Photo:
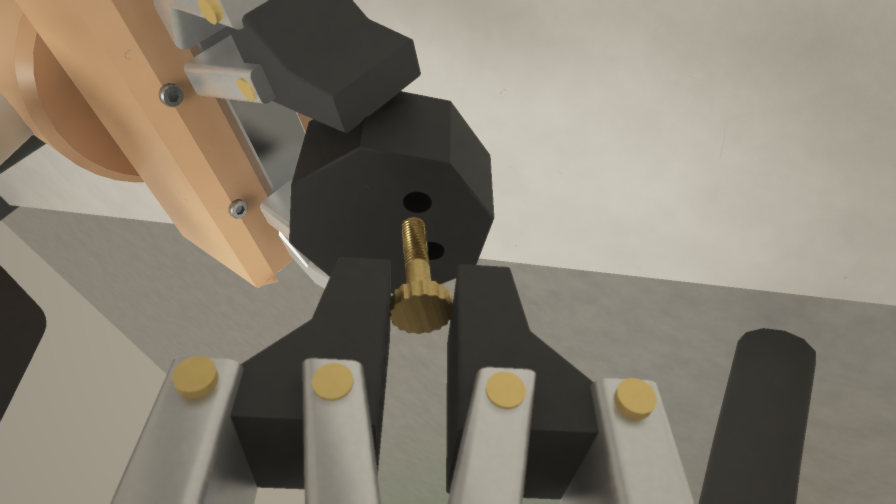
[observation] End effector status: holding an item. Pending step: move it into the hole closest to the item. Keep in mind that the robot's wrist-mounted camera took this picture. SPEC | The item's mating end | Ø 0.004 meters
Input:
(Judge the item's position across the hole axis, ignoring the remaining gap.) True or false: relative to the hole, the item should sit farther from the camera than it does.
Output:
True
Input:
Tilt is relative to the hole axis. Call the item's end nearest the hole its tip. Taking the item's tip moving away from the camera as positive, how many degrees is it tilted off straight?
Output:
1.6°
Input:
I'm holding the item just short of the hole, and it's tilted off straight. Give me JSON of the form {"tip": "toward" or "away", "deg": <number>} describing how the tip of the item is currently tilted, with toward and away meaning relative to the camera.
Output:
{"tip": "away", "deg": 1.6}
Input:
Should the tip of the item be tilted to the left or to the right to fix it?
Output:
The tip should be tilted to the right.
